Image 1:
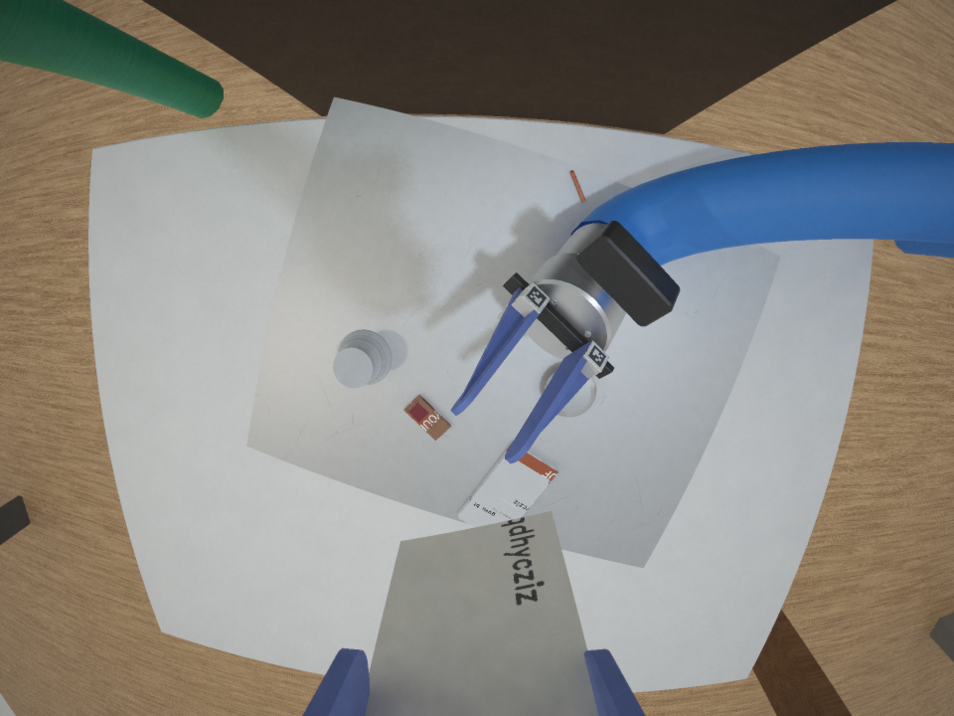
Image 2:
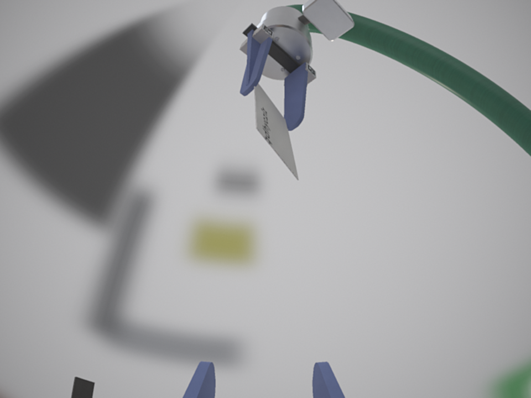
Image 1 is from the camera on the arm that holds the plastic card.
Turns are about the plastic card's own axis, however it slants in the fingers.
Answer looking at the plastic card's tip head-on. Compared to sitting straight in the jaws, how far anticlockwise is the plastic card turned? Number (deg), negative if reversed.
-14
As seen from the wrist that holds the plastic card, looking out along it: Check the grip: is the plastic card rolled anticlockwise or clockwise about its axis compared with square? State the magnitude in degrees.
14 deg anticlockwise
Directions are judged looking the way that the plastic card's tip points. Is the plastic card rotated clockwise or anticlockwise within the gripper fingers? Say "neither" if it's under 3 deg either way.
anticlockwise
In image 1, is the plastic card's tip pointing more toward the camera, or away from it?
away
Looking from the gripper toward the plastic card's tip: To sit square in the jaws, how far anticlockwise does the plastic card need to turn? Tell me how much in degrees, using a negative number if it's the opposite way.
-14
